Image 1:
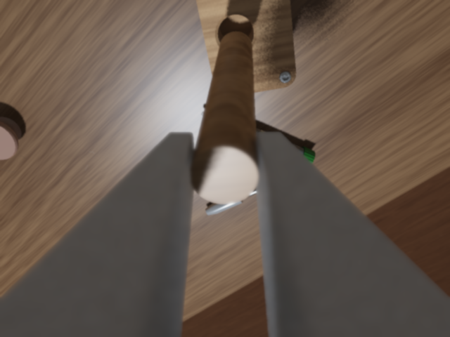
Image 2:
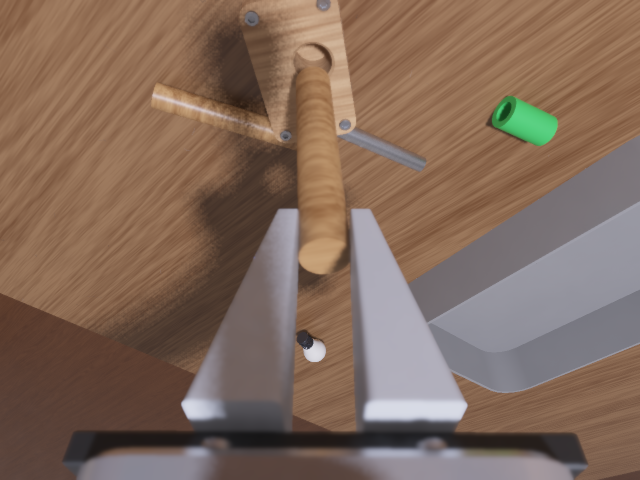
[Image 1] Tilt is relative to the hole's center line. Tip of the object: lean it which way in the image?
Left

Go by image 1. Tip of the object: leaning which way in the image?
Right

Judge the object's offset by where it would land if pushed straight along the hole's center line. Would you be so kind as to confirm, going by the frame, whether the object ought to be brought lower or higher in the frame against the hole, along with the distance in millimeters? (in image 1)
Higher, 1.3 mm

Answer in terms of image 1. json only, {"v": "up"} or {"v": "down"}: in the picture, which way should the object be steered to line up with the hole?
{"v": "up"}
